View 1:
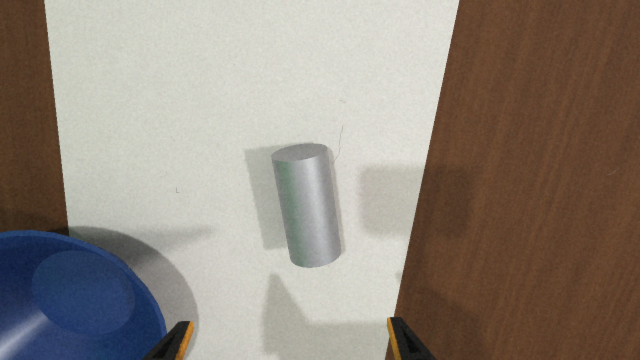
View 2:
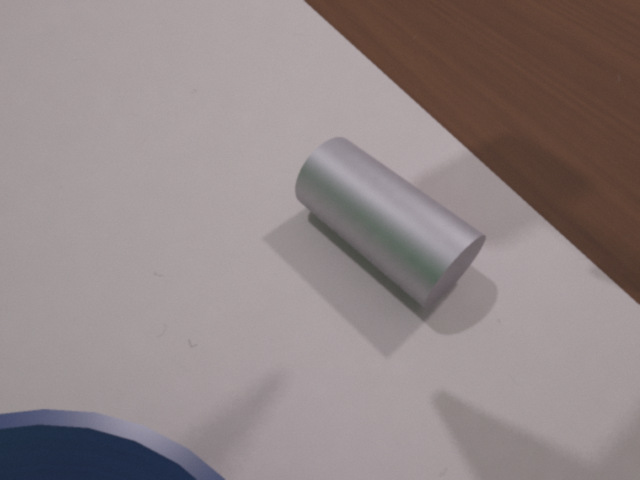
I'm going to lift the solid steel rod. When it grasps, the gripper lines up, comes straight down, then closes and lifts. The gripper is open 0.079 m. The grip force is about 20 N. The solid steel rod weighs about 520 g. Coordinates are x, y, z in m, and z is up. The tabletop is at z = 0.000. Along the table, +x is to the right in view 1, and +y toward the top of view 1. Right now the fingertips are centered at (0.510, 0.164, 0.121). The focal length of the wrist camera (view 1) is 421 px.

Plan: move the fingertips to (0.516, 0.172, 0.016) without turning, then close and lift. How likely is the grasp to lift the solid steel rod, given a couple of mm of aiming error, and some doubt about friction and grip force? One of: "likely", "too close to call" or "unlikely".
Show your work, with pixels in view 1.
Open fingertips: (246, 204) and (370, 202)
Their height above the table: 0.016 m
Way in: clear.
The fingers overlap it by 0.019 m from their tips.
Width at the pads: 0.034 m
Once gripped, the pads press on it about 5° from head-on.
Weight: about 520 g
Center of mass: (307, 204), 0.001 m horizontally from the middle of where it's gripped
The pads can hold that.
Answer: likely

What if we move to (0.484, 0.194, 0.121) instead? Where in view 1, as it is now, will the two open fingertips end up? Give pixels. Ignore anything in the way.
(118, 262) and (325, 259)

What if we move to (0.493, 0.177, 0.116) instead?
(153, 291) and (347, 288)

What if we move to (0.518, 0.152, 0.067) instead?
(238, 275) and (384, 273)

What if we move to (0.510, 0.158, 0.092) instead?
(210, 296) and (375, 293)

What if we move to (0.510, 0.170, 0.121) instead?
(192, 313) and (387, 309)

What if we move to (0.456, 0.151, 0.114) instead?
(75, 341) and (259, 337)
